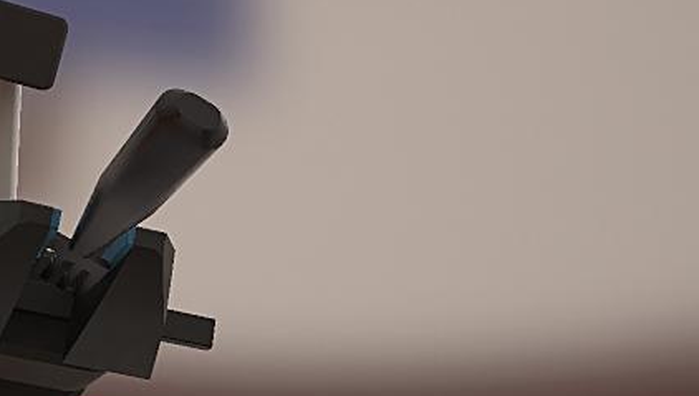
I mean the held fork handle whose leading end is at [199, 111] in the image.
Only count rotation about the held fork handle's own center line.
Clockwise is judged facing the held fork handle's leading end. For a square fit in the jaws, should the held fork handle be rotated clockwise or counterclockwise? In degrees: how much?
19° counterclockwise
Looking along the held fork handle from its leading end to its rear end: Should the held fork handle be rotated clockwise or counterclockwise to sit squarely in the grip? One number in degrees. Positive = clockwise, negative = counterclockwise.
-19
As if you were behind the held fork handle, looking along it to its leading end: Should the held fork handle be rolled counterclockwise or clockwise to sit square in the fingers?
Clockwise
